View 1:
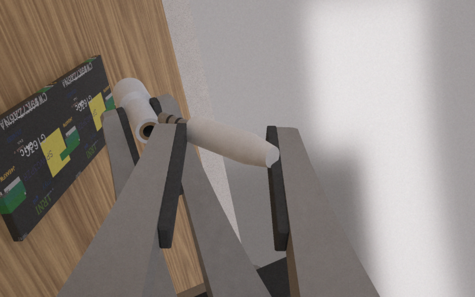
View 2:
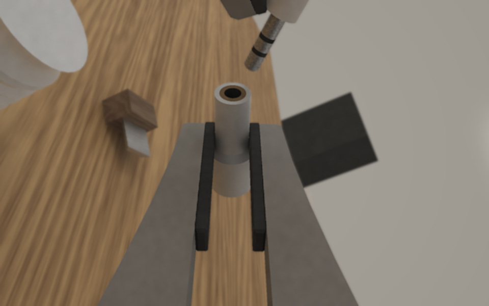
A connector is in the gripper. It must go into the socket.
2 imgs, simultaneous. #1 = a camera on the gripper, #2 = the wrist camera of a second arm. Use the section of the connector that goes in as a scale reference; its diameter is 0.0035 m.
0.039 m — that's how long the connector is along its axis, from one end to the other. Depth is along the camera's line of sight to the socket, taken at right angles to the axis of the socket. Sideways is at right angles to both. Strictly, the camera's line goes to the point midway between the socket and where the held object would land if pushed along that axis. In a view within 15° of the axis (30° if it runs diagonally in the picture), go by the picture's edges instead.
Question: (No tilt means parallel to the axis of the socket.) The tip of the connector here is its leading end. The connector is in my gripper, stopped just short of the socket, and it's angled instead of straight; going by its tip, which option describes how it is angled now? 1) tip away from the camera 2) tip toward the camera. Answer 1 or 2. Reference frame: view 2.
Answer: 2

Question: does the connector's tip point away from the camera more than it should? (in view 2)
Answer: no

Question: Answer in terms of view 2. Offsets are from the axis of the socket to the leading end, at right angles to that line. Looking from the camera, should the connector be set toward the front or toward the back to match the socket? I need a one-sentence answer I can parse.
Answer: It should be set toward the front.

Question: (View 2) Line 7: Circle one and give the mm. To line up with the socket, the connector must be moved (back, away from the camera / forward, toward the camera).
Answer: Forward, toward the camera, 4.9 mm

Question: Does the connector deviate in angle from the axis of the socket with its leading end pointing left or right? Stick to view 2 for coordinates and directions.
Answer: Left

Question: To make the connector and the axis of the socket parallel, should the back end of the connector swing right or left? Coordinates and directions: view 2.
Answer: Left

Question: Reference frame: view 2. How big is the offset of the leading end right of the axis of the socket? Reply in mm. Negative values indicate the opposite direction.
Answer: 3.6

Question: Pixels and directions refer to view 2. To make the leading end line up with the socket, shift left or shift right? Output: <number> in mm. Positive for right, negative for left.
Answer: -3.6
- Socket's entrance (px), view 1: (149, 131)
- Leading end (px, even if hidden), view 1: (161, 117)
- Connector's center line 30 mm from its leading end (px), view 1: (241, 146)
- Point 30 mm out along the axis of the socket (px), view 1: (180, 189)
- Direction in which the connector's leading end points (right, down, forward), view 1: [-0.72, -0.26, 0.64]
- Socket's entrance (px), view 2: (232, 93)
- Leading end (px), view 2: (250, 67)
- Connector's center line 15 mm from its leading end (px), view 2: (283, 8)
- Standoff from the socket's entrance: 3.4 mm
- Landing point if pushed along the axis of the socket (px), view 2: (249, 80)
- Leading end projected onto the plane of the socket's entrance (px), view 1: (158, 112)

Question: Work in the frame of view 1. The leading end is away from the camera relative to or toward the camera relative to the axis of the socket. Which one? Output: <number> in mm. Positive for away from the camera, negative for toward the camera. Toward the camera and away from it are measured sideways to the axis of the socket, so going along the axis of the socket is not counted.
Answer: -3.9
